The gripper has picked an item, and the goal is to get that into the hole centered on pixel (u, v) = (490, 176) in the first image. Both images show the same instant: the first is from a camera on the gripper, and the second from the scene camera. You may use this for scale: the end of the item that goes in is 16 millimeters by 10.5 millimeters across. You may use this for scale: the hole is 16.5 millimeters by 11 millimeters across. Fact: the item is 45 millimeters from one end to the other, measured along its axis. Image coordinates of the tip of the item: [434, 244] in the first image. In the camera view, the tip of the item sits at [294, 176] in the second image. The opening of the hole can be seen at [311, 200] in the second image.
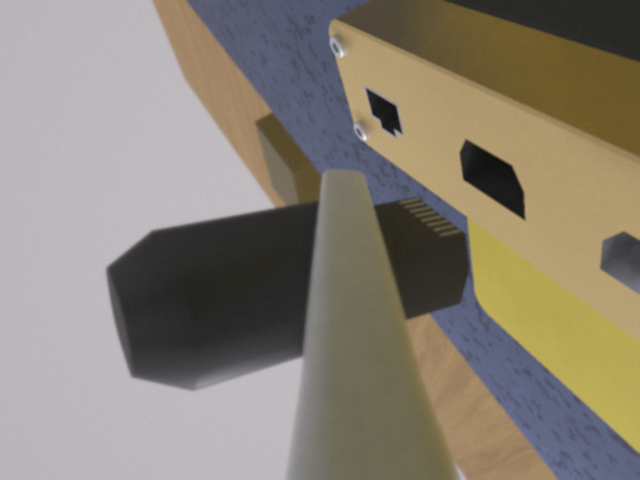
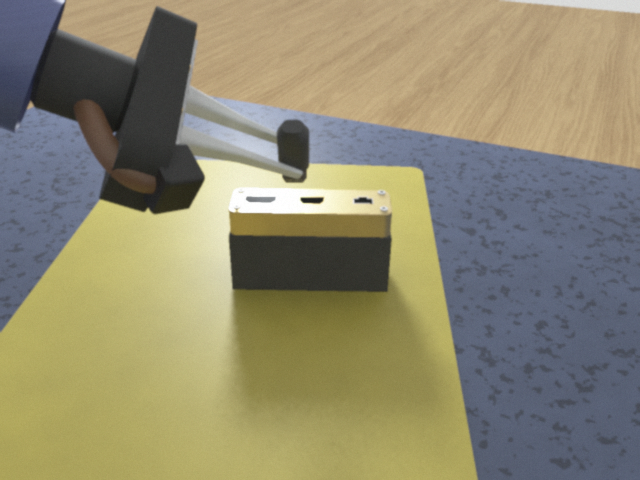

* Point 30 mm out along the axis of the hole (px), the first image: [349, 264]
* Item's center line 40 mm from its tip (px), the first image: [165, 310]
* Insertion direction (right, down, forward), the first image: [0.84, -0.51, 0.18]
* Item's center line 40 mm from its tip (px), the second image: [292, 132]
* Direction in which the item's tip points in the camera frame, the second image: [-0.01, 0.57, 0.82]
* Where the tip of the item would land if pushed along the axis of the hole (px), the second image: [294, 203]
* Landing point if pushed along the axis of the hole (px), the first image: [536, 179]
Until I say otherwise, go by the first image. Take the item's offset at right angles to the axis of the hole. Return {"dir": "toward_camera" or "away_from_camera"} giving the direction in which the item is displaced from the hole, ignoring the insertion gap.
{"dir": "toward_camera"}
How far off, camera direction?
11.4 mm too close to the camera.
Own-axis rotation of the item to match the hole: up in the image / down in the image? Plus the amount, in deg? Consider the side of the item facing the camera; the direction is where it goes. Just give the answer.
Down, 1°
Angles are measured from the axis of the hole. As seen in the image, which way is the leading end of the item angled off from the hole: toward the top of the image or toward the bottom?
bottom
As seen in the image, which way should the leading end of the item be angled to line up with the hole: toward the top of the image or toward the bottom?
top
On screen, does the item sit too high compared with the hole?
No
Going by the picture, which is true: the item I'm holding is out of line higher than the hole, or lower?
lower
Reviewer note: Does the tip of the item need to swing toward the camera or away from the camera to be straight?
The tip needs to swing 18° toward the camera.
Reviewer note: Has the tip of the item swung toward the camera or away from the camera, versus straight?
The tip has swung 18° away from the camera.
